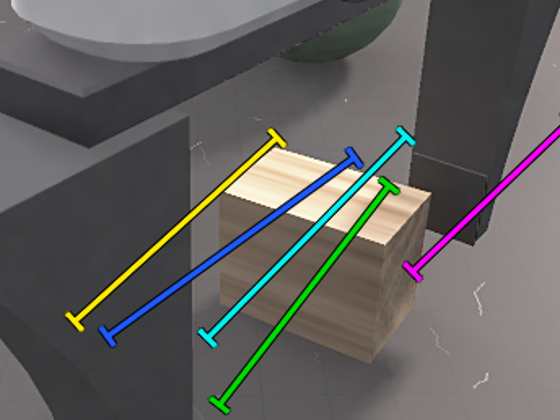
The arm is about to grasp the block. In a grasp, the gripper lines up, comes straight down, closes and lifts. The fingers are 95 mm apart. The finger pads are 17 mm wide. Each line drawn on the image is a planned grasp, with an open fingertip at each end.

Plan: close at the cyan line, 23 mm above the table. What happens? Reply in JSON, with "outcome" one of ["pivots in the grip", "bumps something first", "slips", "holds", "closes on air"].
{"outcome": "holds"}
